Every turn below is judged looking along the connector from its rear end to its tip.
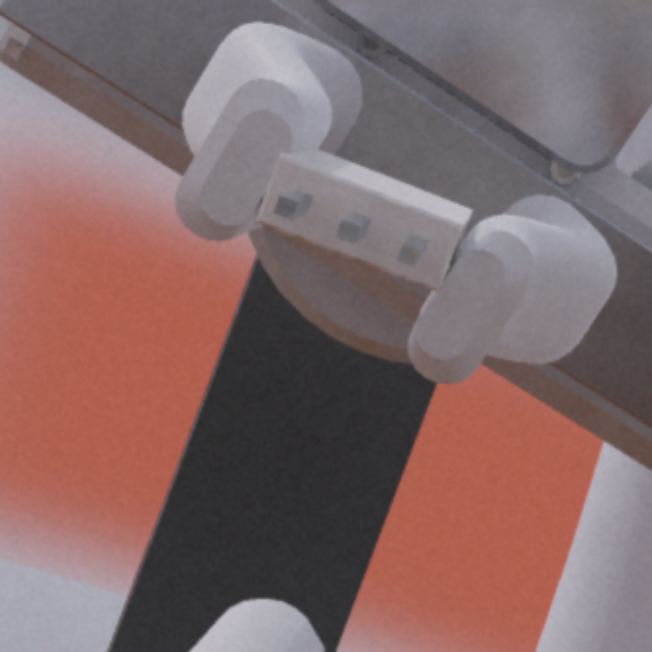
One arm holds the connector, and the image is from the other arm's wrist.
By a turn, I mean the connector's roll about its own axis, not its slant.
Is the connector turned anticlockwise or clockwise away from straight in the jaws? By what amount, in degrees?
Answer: Clockwise, 12°

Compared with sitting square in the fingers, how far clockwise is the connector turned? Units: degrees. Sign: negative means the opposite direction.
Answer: 12
